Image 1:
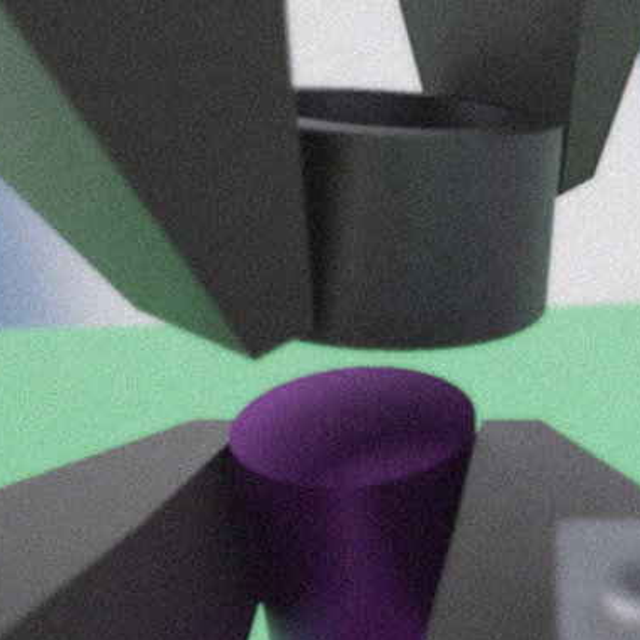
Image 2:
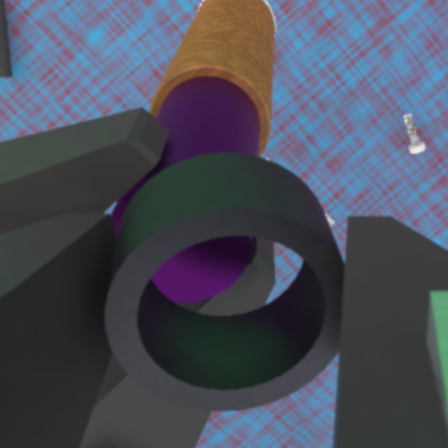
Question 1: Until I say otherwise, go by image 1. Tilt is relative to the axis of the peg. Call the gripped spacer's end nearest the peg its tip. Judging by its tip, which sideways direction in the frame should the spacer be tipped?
Right
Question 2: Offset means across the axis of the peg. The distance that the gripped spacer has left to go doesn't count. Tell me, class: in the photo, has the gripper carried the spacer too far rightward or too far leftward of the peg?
It has carried it too far rightward.
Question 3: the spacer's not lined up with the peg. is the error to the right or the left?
to the right
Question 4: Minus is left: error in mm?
4.1 mm
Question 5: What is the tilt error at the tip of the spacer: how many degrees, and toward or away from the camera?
4.4° toward the camera
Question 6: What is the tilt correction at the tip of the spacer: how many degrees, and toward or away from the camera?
4.4° away from the camera
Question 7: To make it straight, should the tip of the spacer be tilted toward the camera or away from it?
The tip should be tilted 4.4° away from the camera.
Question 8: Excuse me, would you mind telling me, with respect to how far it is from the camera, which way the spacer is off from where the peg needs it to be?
Too far from the camera
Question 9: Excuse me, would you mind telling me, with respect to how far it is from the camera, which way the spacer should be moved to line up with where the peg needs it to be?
Nearer the camera
